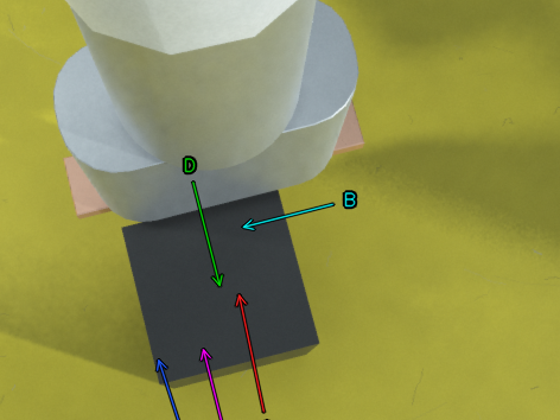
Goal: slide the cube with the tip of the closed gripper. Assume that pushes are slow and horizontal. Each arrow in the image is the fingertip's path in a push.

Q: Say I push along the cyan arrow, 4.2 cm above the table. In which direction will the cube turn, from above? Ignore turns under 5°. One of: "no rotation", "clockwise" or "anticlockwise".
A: anticlockwise
